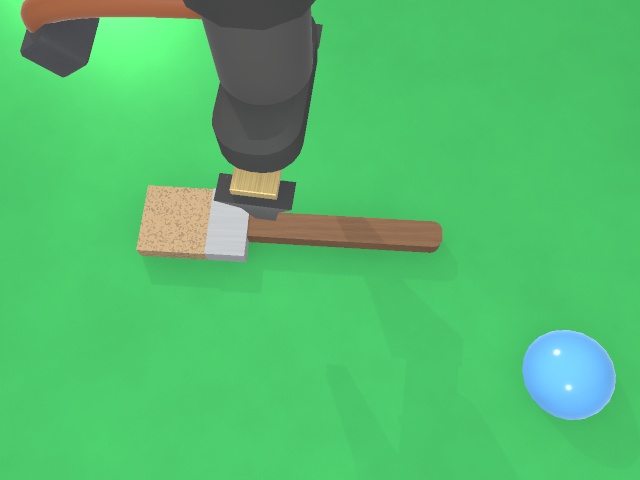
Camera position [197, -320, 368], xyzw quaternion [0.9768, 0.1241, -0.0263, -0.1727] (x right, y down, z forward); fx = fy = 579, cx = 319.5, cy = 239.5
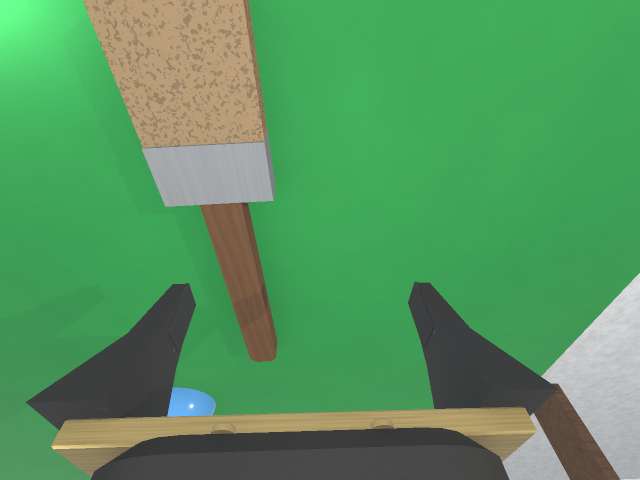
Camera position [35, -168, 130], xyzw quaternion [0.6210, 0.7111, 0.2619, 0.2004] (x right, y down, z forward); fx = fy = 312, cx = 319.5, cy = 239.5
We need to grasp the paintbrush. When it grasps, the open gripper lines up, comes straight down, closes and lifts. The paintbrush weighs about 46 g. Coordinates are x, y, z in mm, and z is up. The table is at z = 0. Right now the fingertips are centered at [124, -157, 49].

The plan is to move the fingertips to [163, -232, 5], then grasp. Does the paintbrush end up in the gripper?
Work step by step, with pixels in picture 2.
Open fingertips: [75, 269] and [234, 269]
Their height above the table: 5 mm
Way in: a finger hits the paintbrush at [235, 285].
Answer: No

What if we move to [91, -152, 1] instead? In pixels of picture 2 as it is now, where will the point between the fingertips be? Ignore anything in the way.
[325, 160]

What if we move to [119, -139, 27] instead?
[347, 248]

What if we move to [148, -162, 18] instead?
[288, 276]

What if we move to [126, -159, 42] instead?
[299, 282]

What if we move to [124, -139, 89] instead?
[366, 401]

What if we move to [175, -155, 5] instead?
[297, 294]
